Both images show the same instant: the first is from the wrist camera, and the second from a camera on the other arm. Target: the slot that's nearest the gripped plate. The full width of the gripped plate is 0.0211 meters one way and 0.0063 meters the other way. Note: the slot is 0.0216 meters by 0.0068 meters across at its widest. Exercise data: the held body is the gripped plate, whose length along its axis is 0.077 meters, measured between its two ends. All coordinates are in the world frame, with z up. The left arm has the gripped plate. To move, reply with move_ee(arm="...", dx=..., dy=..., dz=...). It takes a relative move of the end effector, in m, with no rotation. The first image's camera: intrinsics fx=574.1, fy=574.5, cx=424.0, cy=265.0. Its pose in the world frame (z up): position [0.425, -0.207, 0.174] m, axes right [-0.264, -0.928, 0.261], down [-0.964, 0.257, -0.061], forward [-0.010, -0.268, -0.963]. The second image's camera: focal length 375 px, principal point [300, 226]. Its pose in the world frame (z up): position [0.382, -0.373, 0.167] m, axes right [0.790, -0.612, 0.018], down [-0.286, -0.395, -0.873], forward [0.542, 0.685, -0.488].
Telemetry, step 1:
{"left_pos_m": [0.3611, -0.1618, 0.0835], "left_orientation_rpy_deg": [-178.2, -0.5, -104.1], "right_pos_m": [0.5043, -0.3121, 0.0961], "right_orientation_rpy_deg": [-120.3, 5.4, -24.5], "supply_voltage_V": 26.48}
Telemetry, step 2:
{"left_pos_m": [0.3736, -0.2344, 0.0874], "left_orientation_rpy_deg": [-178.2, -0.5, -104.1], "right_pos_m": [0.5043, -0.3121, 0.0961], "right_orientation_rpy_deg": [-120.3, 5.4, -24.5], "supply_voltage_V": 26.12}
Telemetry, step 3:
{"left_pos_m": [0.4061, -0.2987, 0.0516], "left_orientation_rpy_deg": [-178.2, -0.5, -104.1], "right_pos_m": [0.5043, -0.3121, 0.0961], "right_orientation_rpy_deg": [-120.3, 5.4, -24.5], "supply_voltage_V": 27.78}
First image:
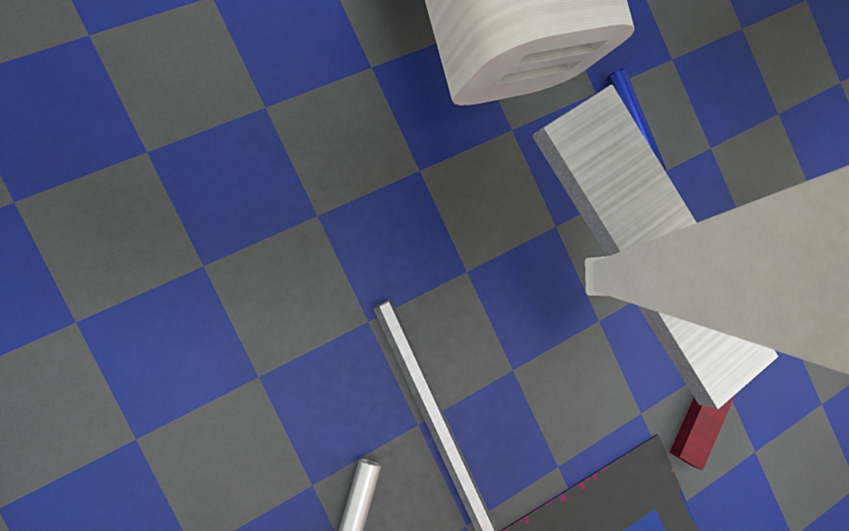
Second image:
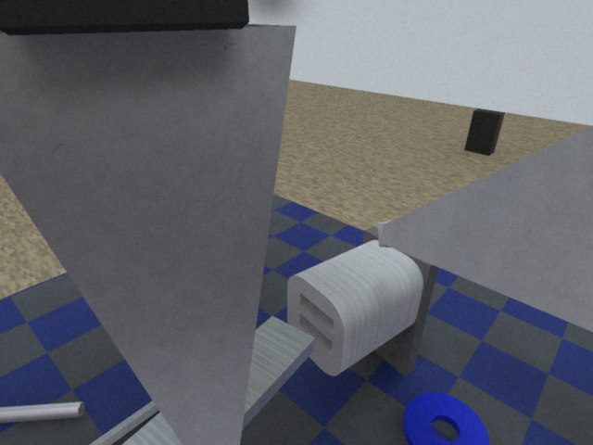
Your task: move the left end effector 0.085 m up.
move_ee(arm="left", dx=0.0000, dy=0.0000, dz=0.0850)
